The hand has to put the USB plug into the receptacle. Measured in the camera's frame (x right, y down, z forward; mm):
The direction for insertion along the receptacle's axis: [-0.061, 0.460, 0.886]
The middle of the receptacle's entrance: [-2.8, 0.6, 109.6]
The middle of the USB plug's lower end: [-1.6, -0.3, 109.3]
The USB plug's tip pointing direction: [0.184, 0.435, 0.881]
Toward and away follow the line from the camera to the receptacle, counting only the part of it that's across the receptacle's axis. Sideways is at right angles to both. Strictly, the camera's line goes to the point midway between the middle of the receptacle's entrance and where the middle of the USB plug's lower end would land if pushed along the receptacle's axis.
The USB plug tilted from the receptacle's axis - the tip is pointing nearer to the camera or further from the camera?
Further
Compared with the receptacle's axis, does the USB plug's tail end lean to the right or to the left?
Left
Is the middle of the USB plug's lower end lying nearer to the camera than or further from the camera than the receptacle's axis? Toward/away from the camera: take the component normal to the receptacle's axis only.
Further
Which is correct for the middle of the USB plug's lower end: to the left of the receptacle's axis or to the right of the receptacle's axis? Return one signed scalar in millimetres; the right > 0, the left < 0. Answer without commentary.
1.1
